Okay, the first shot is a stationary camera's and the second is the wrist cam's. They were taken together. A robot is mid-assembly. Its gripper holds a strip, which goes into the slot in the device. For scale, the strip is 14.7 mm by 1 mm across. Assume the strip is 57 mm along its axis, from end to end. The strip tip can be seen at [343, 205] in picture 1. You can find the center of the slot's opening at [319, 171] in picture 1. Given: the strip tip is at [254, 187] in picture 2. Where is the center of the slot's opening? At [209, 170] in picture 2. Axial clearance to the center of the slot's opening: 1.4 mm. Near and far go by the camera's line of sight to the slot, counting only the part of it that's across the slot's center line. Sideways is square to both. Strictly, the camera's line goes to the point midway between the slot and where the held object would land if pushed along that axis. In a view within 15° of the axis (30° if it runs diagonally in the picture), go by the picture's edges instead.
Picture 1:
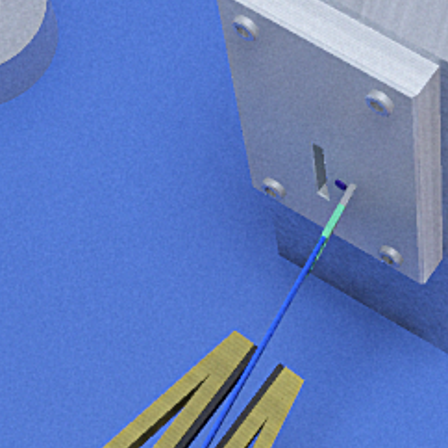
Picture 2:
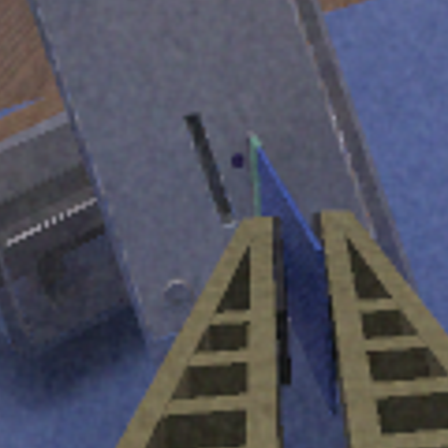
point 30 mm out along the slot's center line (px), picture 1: [201, 324]
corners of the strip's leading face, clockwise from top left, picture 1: [350, 182], [356, 185], [335, 227], [329, 224]
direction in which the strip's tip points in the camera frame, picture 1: [0.39, -0.76, 0.52]
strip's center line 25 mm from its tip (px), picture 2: [280, 238]
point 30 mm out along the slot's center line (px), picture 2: [203, 266]
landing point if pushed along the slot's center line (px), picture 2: [254, 183]
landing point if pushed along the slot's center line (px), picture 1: [348, 198]

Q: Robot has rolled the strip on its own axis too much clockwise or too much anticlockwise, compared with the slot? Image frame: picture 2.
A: clockwise

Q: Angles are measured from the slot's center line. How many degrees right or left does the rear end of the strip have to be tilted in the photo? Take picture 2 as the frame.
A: 6° left.

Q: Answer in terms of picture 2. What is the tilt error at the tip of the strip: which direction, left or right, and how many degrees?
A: Left, 6°

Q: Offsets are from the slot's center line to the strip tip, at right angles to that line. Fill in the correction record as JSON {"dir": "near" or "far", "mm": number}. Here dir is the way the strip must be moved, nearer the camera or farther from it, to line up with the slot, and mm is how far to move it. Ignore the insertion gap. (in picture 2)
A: {"dir": "near", "mm": 1.7}

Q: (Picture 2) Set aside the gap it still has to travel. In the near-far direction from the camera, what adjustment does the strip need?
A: Move it nearer the camera.

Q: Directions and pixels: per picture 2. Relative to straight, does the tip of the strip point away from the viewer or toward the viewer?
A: away
